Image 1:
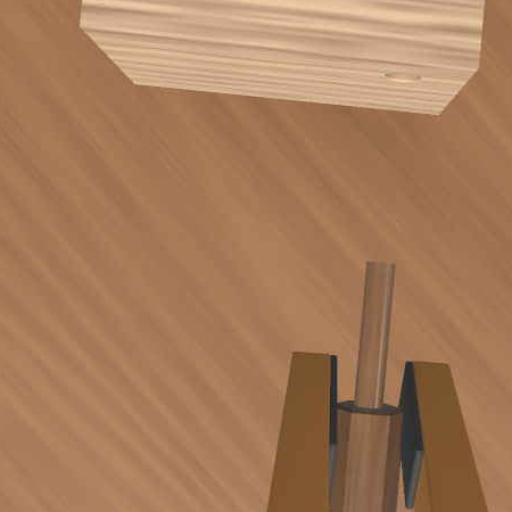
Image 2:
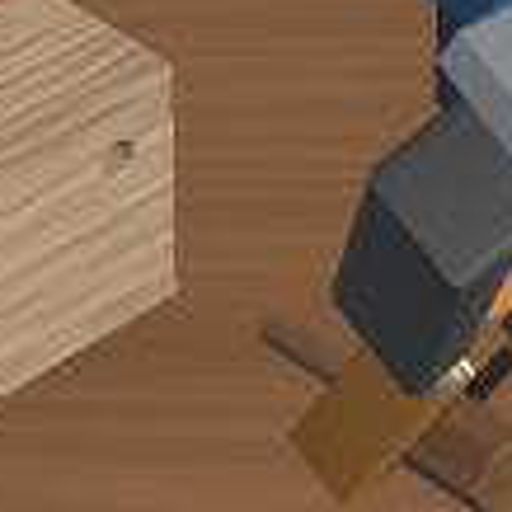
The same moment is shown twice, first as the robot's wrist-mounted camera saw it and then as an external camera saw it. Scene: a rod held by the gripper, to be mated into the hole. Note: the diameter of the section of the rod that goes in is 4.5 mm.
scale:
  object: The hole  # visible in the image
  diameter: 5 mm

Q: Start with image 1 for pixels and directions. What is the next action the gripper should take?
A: Shift the rod 0.8 mm to the right and 10.9 mm toward the viewer. Then push it straight in.
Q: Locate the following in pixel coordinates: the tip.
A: (381, 262)
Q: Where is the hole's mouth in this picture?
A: (402, 77)
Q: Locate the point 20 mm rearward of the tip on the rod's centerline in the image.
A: (369, 393)
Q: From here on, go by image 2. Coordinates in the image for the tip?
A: (271, 326)
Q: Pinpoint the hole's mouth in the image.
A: (119, 159)
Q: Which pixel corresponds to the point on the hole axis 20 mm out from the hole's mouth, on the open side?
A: (234, 231)
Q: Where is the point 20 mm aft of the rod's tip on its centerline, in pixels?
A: (392, 403)
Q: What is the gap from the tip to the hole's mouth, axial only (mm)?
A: 26.2
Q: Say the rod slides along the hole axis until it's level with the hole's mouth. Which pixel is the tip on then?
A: (122, 231)
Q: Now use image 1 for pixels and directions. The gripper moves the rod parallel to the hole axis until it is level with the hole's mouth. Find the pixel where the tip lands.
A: (396, 92)
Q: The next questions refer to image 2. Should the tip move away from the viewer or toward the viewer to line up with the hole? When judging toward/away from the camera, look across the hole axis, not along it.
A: Toward
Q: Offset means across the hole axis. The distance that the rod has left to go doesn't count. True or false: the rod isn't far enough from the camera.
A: False
